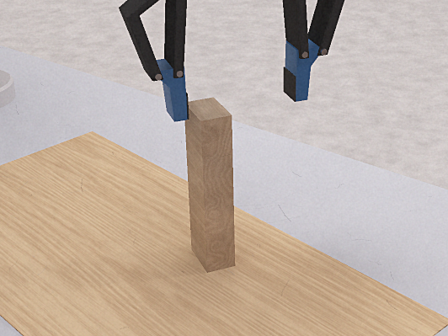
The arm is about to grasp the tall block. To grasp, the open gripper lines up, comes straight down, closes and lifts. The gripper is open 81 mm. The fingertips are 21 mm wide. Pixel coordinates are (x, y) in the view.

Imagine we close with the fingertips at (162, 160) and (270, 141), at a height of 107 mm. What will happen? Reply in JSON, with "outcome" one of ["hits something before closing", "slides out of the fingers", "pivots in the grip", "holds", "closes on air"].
{"outcome": "holds"}
